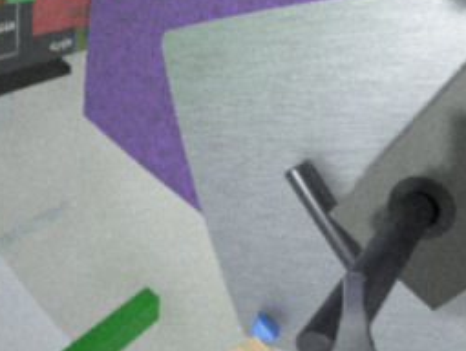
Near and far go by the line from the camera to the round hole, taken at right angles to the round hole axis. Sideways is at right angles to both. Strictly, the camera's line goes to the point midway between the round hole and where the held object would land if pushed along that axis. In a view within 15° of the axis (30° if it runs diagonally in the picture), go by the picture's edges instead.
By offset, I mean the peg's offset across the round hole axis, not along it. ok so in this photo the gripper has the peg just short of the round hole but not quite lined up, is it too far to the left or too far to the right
too far to the left
